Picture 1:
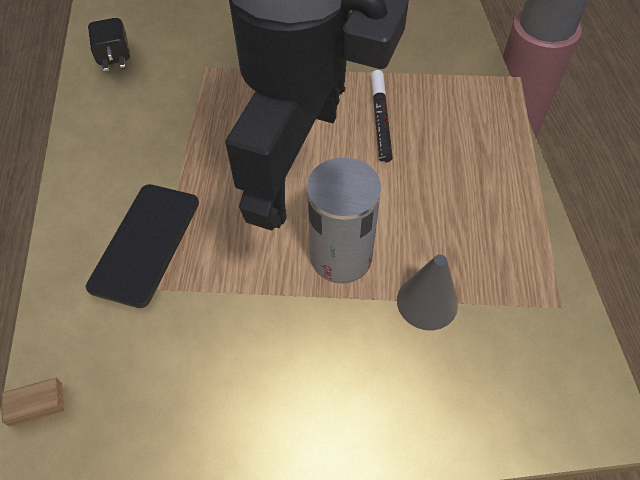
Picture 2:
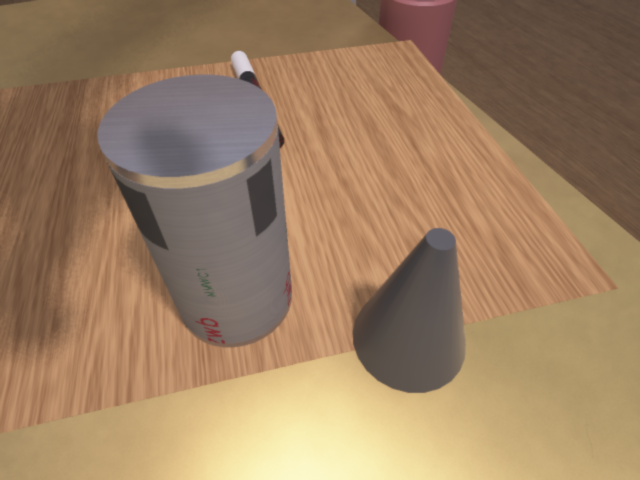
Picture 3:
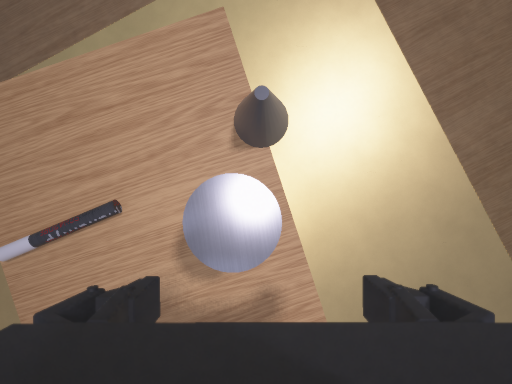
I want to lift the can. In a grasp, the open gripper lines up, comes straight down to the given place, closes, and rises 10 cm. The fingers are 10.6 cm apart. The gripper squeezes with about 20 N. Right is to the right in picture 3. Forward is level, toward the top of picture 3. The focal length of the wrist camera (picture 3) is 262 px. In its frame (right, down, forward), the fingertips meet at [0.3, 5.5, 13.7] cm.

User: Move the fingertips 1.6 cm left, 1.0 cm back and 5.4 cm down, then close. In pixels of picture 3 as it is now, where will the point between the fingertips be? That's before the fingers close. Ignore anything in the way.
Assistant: [238, 278]

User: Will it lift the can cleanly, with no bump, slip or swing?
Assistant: No

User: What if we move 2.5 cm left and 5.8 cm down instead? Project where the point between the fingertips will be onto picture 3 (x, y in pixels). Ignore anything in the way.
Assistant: [226, 264]

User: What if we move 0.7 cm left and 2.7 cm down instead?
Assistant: [249, 278]

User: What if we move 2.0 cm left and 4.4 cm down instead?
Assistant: [231, 270]

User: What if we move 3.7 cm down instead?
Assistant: [260, 273]
